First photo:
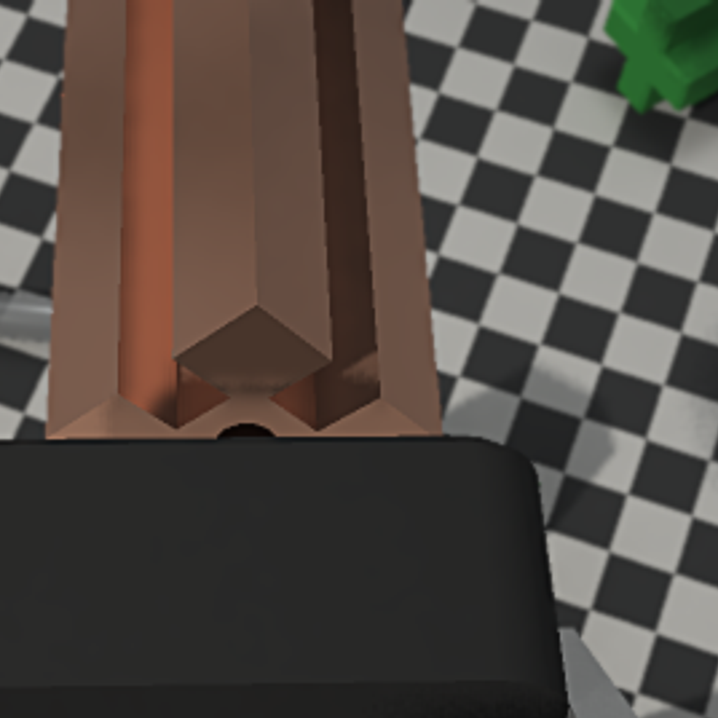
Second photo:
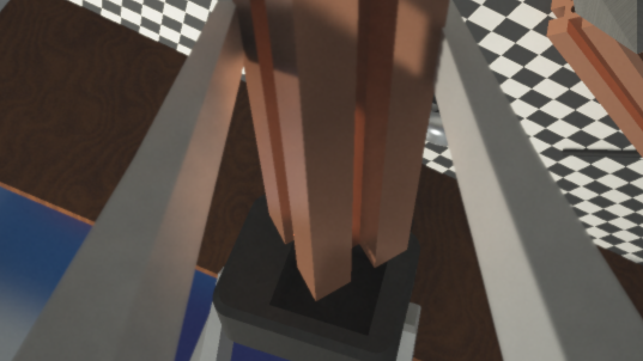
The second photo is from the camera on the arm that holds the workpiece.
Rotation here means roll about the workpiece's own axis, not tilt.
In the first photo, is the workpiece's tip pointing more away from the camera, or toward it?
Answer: toward
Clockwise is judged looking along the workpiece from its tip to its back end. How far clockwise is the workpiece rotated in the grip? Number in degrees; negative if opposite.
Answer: 29
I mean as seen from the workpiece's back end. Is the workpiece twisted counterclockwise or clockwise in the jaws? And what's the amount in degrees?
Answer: counterclockwise, 29°
